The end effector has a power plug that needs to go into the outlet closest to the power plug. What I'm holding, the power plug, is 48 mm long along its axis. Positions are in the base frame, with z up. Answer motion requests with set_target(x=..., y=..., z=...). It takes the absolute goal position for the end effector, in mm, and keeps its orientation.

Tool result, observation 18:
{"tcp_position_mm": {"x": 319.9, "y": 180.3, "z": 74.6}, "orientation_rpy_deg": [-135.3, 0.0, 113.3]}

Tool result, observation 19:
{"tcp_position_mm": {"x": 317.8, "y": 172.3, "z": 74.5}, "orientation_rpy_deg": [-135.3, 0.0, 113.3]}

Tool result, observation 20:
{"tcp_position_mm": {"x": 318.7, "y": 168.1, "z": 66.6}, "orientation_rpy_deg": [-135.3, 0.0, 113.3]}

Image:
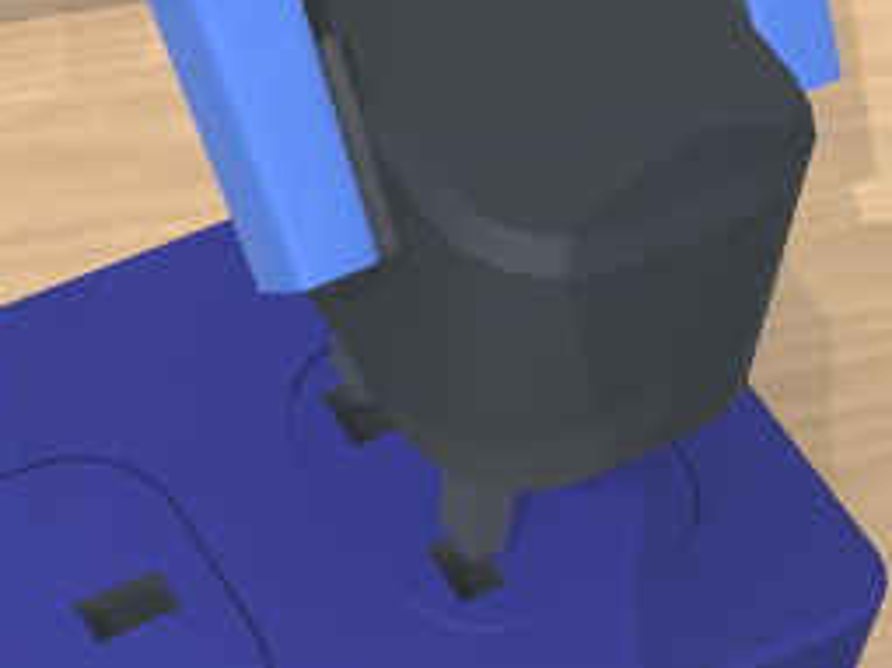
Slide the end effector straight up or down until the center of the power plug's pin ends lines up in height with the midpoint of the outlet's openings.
set_target(x=318.7, y=168.1, z=61.8)
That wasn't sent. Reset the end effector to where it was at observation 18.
set_target(x=319.9, y=180.3, z=74.6)
